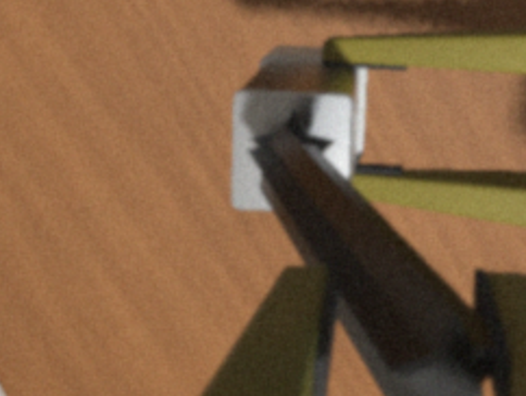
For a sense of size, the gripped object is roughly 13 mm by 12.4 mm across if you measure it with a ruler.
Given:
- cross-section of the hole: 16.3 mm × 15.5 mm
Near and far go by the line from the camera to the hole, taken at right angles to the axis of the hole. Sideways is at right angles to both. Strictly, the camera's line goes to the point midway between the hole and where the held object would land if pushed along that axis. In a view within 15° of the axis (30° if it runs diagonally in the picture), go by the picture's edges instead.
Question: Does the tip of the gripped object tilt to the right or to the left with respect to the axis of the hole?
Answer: Left
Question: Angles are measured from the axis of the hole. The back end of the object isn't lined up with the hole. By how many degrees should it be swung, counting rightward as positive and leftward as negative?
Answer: -18.8°
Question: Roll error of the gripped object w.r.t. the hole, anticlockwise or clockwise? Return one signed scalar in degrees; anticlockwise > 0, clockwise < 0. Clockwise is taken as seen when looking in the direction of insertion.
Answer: 0.0
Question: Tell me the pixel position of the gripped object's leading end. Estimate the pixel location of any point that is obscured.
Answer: [280, 157]
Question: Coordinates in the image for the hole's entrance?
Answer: [291, 152]
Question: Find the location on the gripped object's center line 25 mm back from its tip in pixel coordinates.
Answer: [314, 202]
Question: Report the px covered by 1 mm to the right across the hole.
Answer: 5.1
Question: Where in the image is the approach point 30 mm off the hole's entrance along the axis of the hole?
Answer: [267, 205]
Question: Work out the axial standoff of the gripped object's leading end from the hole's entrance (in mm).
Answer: 6.0
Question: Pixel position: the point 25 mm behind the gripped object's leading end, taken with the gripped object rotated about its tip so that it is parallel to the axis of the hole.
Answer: [257, 202]
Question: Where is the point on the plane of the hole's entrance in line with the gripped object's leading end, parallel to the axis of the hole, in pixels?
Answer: [284, 149]
